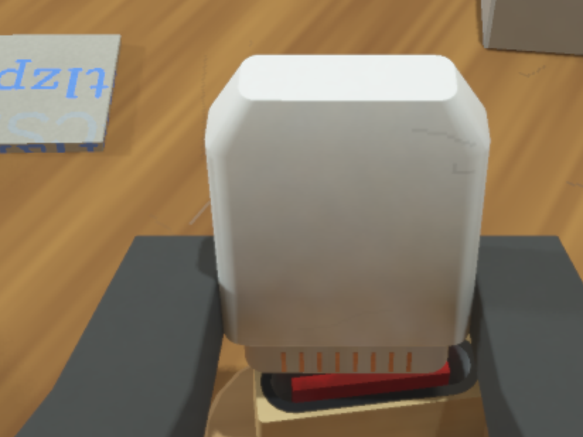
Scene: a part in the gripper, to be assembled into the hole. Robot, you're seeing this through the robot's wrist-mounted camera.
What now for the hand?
Tilt the part's rear end 2° right, pivoting on its tip. Turn it 8° counterclockwise, as seen from its rear end. Move the part 0.0030 m right and 0.0005 m farther from the camera. Then push it straight in.
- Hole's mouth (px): [371, 371]
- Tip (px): [346, 353]
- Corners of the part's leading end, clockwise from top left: [248, 332], [444, 333], [447, 374], [244, 374]
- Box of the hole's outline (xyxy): [270, 339, 473, 405]
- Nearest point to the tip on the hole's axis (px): [373, 351]
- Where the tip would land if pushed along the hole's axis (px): [344, 373]
